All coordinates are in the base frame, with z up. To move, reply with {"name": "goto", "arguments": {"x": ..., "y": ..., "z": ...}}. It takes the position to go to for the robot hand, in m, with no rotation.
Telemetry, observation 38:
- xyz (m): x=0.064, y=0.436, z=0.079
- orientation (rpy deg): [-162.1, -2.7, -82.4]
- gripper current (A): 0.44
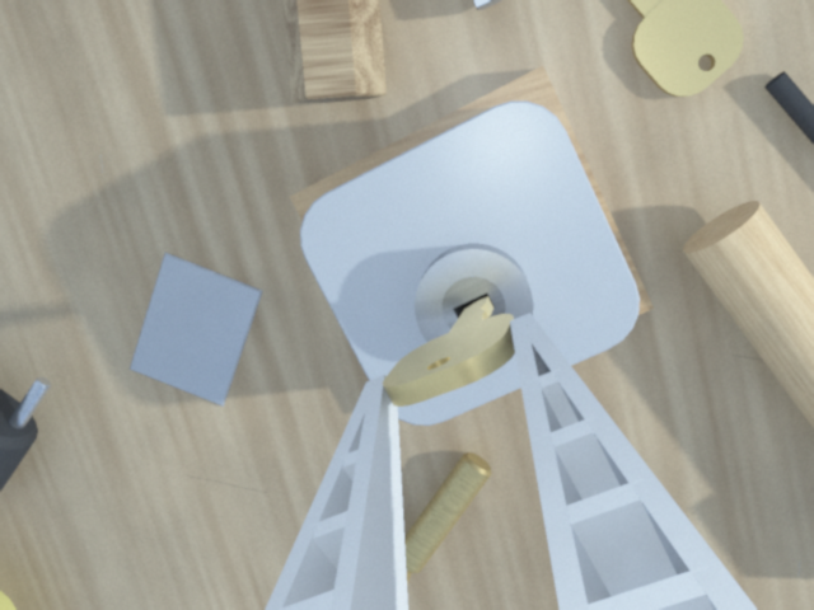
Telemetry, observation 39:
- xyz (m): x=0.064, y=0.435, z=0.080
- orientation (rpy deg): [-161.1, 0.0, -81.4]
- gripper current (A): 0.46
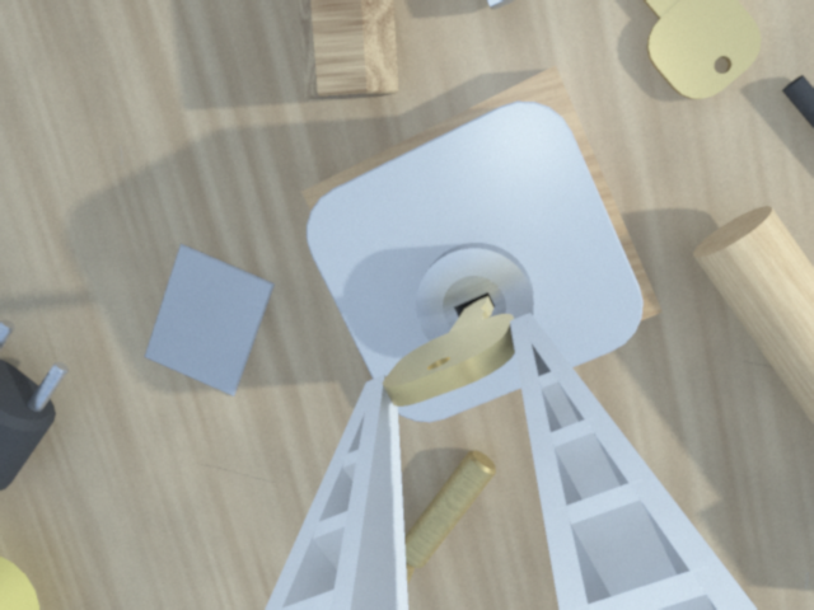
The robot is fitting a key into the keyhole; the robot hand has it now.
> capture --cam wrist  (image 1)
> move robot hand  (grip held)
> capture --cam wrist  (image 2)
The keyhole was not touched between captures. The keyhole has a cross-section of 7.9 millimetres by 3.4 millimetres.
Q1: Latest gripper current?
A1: 0.46 A

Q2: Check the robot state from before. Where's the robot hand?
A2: x=0.064, y=0.435, z=0.080
